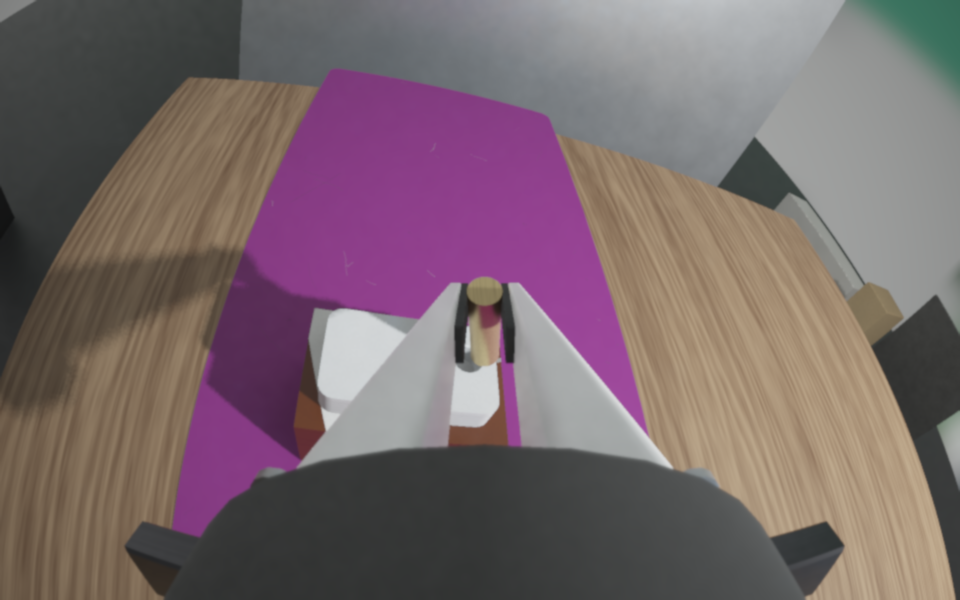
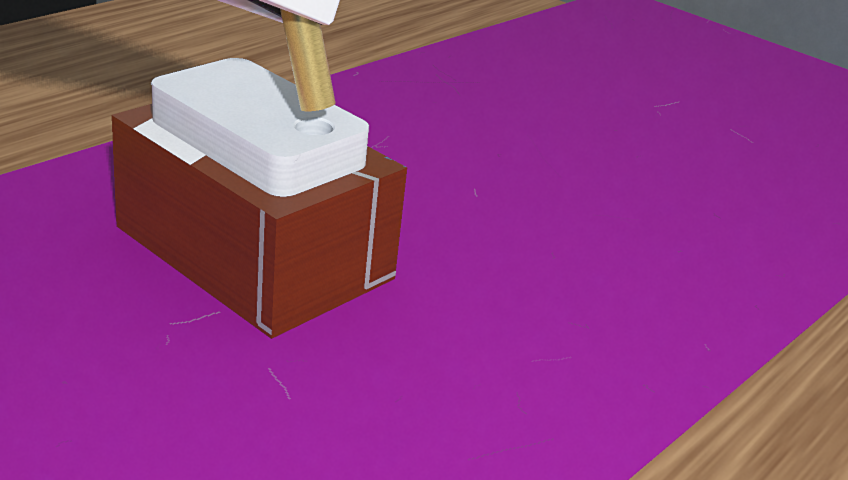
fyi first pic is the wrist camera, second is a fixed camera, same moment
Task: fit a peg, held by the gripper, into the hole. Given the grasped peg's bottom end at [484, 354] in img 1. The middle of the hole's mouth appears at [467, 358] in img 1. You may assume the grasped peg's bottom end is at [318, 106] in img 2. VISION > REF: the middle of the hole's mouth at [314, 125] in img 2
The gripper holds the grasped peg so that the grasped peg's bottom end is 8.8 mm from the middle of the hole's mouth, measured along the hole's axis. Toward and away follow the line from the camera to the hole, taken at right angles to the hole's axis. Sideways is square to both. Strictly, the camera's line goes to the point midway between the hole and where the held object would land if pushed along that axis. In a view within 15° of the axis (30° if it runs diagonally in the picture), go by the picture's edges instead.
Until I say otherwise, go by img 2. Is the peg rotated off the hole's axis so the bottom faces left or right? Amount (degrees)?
14.4 degrees right

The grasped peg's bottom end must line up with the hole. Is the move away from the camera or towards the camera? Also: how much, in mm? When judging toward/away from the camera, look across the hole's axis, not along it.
4.6 mm away

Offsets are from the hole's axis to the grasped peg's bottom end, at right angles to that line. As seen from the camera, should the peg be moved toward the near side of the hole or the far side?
far

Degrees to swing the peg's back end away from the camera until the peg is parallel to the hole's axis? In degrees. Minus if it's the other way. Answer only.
-11.3

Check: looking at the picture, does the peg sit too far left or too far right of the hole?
Too far right
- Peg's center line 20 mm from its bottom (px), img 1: [484, 325]
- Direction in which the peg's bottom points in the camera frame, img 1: [0.00, 0.57, 0.82]
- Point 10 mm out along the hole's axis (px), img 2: [316, 95]
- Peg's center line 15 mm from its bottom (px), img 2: [308, 56]
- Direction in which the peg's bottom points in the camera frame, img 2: [0.16, 0.92, 0.36]
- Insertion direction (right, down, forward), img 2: [-0.11, 0.85, 0.52]
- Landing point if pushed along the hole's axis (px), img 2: [316, 132]
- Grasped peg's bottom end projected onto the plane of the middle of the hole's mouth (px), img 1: [477, 365]

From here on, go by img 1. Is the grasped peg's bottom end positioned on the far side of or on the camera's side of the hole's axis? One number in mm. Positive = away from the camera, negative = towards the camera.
-0.4

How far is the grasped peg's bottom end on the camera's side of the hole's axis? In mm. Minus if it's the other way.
0.4
